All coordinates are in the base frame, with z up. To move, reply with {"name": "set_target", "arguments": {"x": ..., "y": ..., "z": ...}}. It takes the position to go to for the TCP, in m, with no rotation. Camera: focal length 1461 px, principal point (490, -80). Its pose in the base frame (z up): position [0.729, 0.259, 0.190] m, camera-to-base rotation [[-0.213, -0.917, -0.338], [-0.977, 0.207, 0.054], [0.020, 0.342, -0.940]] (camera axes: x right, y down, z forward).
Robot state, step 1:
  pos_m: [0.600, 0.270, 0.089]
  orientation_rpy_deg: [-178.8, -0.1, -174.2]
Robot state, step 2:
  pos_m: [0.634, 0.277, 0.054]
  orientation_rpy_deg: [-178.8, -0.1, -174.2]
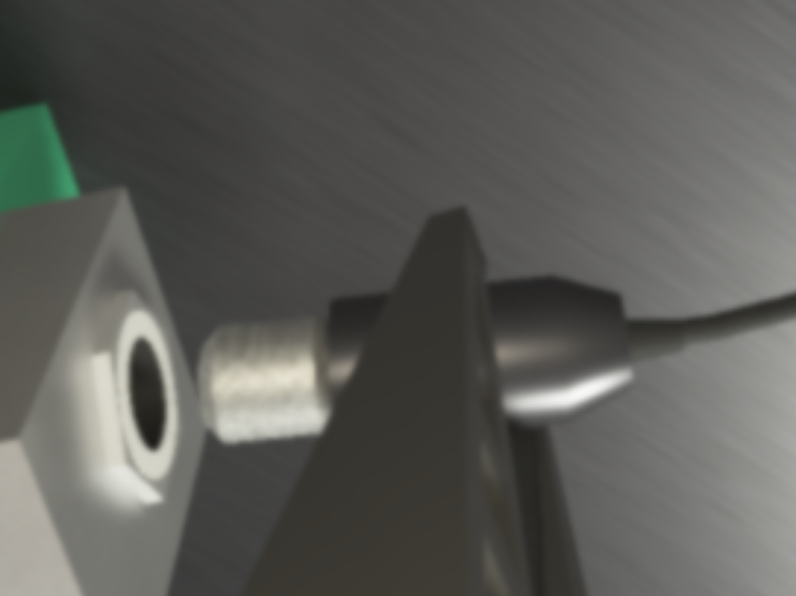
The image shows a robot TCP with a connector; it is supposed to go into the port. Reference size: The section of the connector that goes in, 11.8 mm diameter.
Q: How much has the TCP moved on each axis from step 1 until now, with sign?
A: [0.034, 0.007, -0.035]

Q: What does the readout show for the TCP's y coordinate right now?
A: 0.277

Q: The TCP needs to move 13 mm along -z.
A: {"name": "set_target", "arguments": {"x": 0.634, "y": 0.277, "z": 0.041}}
